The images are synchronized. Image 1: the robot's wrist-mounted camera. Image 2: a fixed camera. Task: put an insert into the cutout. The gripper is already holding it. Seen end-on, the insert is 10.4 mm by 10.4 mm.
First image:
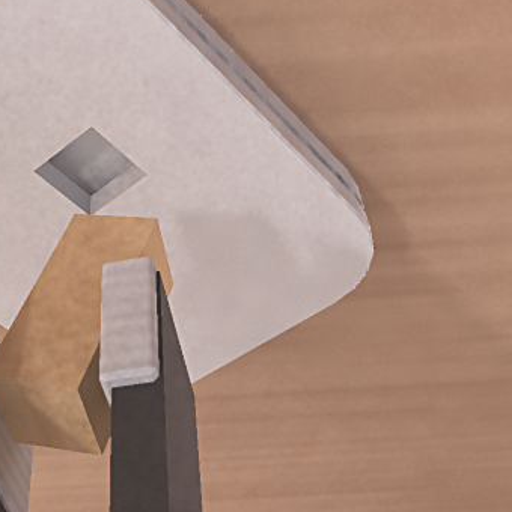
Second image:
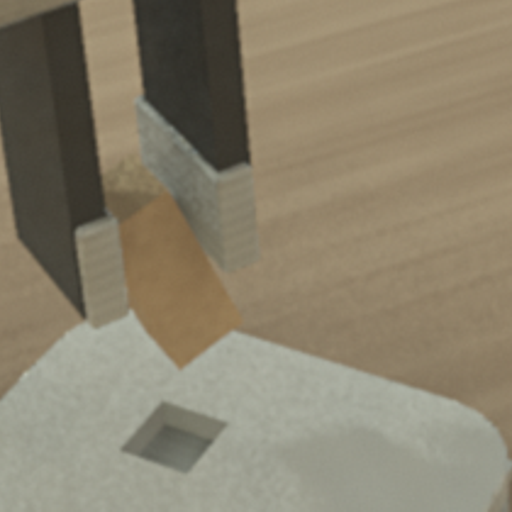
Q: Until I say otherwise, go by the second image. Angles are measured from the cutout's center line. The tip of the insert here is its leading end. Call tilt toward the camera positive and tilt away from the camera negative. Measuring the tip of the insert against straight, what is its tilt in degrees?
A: -5°
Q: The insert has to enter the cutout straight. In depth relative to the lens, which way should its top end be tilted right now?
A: Away from the lens
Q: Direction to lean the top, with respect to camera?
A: Away from the camera.
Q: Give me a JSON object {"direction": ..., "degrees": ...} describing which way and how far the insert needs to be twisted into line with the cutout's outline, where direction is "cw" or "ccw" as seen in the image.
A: {"direction": "ccw", "degrees": 30}
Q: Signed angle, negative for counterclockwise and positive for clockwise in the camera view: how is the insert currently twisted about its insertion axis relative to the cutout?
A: 30°
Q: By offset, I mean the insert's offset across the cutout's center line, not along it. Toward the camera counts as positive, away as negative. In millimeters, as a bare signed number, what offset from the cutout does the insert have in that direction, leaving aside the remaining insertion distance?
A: -2.3
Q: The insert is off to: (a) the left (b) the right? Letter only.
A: b
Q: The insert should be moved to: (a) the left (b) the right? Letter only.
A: a
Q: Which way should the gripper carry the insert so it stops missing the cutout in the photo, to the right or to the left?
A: It should carry it to the left.
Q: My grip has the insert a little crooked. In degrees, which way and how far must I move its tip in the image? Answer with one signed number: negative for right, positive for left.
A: 18°
